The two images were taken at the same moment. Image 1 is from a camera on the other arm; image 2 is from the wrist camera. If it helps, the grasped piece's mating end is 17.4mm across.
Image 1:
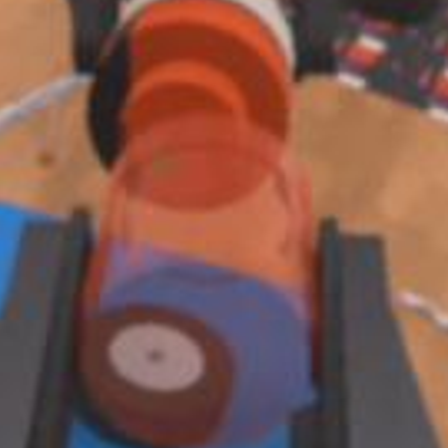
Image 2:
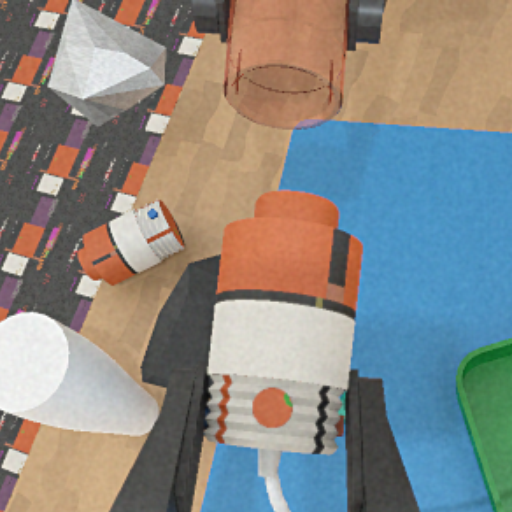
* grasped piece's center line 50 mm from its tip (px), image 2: [270, 447]
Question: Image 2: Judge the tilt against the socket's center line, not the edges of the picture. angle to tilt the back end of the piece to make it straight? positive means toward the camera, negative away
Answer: +4°
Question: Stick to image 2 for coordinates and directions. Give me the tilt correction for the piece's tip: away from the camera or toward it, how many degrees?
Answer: Away from the camera, 4°
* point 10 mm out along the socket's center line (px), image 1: [212, 168]
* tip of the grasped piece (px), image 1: [181, 139]
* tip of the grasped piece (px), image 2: [297, 205]
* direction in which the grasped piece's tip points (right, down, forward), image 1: [-0.04, 0.49, -0.87]
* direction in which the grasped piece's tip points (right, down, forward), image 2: [0.11, -0.99, 0.02]
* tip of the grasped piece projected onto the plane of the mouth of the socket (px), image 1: [171, 216]
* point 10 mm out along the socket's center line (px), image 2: [279, 145]
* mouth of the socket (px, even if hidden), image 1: [209, 206]
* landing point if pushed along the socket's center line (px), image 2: [305, 105]
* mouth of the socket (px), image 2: [283, 99]
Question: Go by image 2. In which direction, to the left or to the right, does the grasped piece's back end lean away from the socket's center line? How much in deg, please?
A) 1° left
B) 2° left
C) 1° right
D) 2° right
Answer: B
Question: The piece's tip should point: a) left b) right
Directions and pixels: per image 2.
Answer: a
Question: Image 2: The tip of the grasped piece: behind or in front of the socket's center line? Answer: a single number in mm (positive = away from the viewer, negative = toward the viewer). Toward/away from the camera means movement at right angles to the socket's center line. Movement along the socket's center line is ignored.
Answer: 1.3
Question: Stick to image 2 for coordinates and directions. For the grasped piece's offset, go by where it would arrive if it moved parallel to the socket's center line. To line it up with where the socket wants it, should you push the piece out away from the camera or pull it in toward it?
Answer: Pull in
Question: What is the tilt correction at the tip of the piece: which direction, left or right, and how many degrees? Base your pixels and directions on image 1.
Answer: Right, 3°
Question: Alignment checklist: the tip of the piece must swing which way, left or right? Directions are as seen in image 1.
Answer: right
